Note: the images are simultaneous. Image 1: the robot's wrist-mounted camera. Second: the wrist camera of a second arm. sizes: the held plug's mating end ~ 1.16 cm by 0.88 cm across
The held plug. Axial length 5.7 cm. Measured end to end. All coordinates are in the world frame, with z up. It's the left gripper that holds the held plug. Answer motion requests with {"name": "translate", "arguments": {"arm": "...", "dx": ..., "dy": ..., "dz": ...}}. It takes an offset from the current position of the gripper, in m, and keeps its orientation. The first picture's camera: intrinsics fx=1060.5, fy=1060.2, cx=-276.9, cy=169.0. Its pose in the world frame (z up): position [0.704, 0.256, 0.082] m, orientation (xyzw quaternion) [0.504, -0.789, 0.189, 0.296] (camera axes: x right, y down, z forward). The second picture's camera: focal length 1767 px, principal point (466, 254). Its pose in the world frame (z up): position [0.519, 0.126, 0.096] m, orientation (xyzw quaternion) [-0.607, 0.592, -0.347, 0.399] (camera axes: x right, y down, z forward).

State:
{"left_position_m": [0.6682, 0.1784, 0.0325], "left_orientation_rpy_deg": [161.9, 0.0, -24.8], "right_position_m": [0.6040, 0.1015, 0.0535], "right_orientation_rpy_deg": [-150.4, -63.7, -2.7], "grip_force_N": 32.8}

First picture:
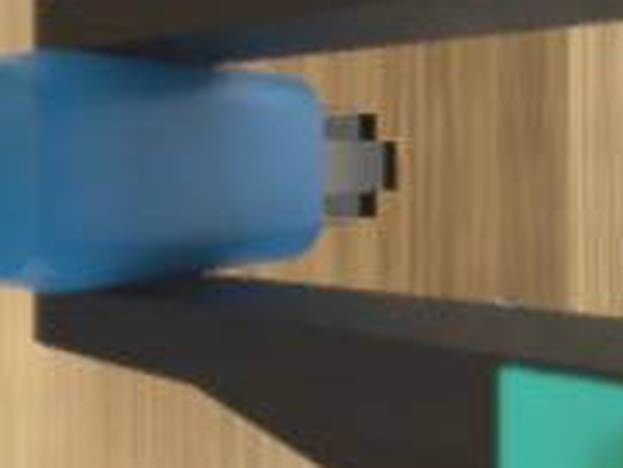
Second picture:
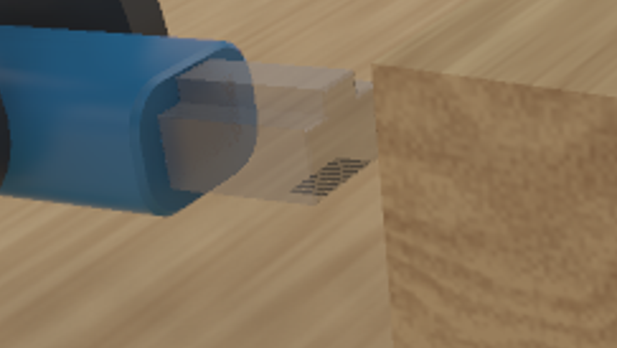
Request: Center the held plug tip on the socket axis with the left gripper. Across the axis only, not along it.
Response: {"name": "translate", "arguments": {"arm": "left", "dx": 0.0000, "dy": 0.0000, "dz": -0.0043}}

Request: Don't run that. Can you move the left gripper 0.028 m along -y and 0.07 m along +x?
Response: {"name": "translate", "arguments": {"arm": "left", "dx": 0.0700, "dy": -0.0280, "dz": 0.0000}}
